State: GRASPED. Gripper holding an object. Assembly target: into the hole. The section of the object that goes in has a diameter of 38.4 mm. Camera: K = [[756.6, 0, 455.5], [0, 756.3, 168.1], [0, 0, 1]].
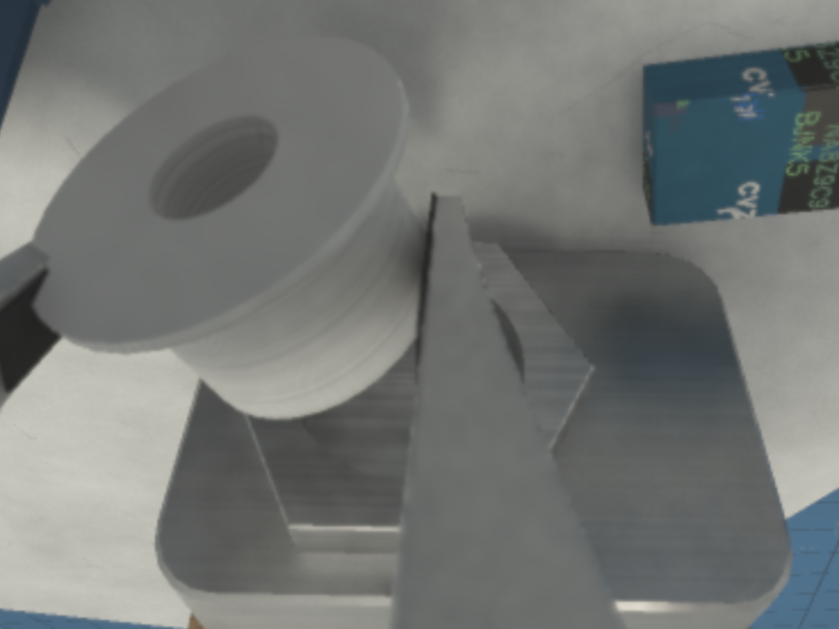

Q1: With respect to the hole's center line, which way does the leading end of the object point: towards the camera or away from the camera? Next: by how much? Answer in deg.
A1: Towards, 5 degrees
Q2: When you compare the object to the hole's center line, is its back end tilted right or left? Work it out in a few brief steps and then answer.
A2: Leading end at [318, 299]
20 mm back along its center line: [252, 215]
If it were straight, that would be at [300, 211]
The difference has a component of 49.2 px left
At about 7.62 px/mm, that's 49.2 / 7.62 = 6.5 mm
Its back end leans asin(6.5 / 20) = 19° that way, so its leading end points right
=> Left
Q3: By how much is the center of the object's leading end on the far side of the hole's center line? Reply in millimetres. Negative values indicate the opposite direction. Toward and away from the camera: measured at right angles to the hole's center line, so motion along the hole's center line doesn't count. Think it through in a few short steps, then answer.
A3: Leading end at [318, 299], hole at [408, 362]
Gap along the axis ≈ 25.2 mm
Pushed straight in, it lands at [336, 384]
Its miss has a component of 9.2 px towards the camera
Scale that way ≈ 4.98 px/mm
Offset = 9.2 / 4.98 = 1.8 mm
=> -1.8
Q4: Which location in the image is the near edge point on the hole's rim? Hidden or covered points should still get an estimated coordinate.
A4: [428, 475]
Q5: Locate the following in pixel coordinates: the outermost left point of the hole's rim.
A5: [291, 383]
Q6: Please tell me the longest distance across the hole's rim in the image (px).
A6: 234 px
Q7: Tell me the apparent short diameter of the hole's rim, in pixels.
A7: 205 px
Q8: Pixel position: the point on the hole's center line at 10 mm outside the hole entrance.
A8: [406, 331]
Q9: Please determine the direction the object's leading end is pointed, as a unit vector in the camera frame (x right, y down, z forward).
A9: [0.33, 0.68, 0.65]
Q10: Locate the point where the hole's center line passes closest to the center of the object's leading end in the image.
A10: [402, 276]
